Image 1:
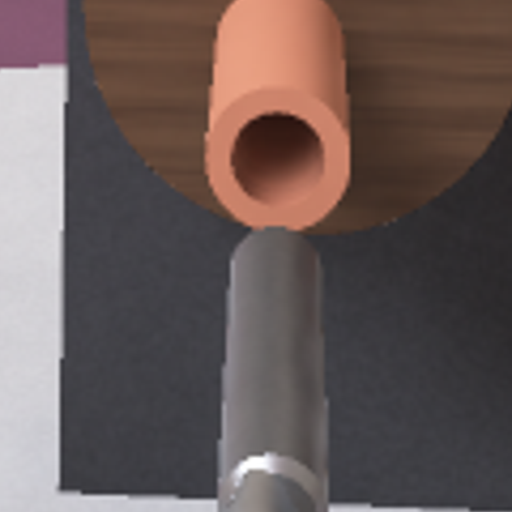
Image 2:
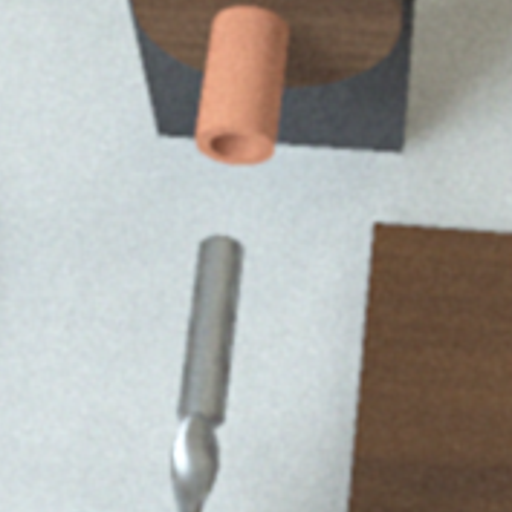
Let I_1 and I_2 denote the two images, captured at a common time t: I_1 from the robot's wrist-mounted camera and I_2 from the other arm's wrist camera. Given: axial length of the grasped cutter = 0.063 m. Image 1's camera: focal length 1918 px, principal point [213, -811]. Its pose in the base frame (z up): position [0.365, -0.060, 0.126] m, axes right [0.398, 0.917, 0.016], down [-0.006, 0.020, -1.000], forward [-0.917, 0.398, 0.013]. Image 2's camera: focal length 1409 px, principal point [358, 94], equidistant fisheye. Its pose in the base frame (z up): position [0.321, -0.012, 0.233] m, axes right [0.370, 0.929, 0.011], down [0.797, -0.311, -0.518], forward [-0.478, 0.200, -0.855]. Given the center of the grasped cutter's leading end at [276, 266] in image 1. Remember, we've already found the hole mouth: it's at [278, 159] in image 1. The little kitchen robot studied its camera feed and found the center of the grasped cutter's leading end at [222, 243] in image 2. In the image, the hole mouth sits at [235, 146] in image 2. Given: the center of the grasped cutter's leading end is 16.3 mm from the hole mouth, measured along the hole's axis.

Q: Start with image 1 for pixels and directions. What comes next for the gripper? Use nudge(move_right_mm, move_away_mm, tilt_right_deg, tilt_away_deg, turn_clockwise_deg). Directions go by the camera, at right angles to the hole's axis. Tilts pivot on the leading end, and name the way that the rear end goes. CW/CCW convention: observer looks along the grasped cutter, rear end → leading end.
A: nudge(0.0, -0.1, 0, 0, 0)
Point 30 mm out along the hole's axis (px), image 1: [274, 374]
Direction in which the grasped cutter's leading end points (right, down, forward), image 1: [0.04, 0.01, 1.00]
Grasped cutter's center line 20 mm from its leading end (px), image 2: [206, 369]
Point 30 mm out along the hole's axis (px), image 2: [211, 328]
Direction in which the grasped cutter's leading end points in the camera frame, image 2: [0.07, -0.85, 0.52]
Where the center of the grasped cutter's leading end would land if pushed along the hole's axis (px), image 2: [234, 147]
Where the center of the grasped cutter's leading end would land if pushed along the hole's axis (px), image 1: [277, 161]
